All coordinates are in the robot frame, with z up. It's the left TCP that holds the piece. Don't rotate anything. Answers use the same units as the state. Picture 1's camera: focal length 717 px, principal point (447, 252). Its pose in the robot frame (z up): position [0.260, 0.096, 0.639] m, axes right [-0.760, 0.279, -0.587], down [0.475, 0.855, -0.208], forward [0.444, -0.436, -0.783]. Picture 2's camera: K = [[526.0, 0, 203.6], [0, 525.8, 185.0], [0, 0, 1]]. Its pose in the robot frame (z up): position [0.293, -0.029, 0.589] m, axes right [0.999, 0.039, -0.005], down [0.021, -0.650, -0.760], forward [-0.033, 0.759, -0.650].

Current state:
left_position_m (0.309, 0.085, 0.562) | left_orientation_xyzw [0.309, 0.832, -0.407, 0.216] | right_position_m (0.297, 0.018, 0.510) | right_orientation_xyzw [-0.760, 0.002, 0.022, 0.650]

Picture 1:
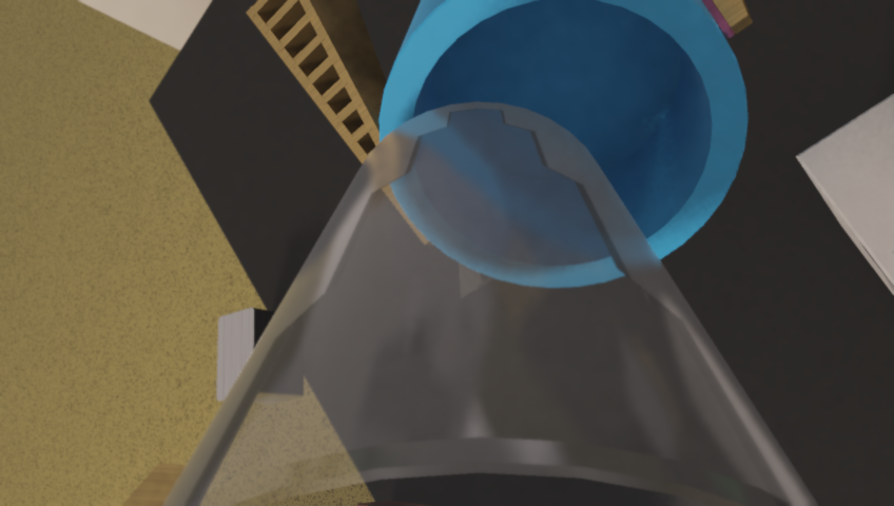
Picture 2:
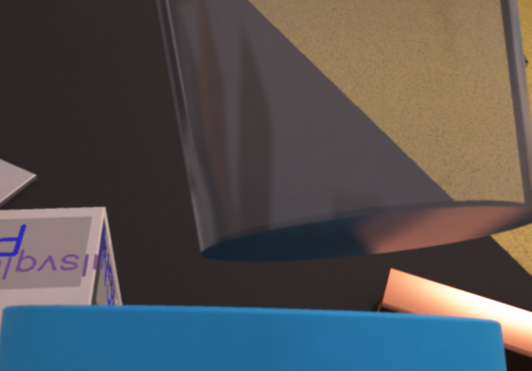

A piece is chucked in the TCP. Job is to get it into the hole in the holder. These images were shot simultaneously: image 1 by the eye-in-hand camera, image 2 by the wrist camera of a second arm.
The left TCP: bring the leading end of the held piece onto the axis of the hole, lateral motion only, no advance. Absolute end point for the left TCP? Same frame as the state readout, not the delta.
(0.290, 0.085, 0.562)

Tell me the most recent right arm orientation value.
[-0.760, 0.002, 0.022, 0.650]
